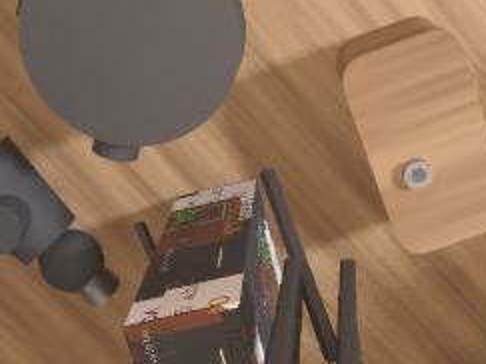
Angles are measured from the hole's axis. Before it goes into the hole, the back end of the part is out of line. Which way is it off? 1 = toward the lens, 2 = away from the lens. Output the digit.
2

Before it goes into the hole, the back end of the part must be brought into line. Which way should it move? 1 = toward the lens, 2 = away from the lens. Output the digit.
1

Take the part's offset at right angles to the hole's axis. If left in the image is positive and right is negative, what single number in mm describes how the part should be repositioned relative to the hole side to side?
-30 mm

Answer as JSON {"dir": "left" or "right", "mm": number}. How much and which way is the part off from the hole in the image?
{"dir": "left", "mm": 30}

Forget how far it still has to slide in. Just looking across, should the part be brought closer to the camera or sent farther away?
farther away

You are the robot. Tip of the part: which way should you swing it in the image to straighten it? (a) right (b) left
a
